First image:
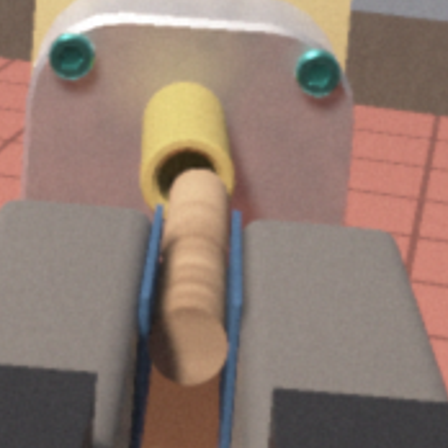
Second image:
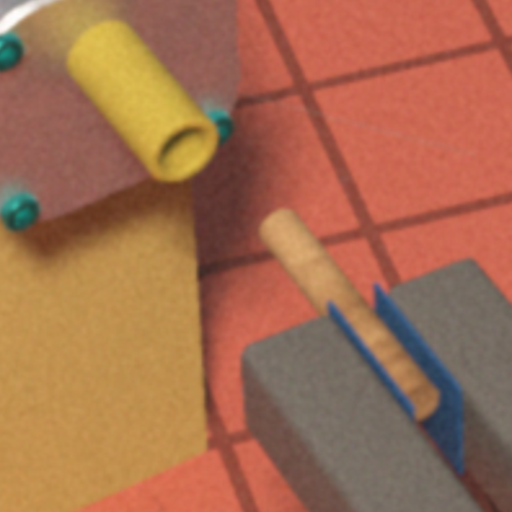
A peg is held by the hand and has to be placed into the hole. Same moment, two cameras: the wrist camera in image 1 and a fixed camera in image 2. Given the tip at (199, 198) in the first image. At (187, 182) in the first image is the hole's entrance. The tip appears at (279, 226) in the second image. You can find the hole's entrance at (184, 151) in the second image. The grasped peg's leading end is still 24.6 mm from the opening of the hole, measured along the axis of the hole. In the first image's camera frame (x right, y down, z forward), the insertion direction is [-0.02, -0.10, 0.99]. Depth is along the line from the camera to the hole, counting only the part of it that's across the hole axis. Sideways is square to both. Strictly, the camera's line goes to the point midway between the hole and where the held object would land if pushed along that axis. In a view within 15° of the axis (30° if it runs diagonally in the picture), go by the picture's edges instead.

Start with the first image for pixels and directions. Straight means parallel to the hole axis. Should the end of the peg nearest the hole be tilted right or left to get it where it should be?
left

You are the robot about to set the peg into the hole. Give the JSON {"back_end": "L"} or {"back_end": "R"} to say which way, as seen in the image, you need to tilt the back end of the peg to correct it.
{"back_end": "R"}

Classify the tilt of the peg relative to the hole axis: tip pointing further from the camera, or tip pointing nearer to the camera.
further

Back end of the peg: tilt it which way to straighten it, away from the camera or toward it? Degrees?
Away from the camera, 3°

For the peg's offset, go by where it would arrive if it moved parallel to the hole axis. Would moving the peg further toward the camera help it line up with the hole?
No

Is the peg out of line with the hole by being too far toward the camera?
Yes
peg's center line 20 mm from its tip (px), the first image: (193, 270)
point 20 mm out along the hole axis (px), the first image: (191, 248)
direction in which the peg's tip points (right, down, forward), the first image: [0.03, -0.06, 1.00]
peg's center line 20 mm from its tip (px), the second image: (354, 323)
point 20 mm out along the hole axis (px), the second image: (261, 242)
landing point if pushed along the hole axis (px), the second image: (183, 114)
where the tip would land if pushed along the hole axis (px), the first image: (193, 124)
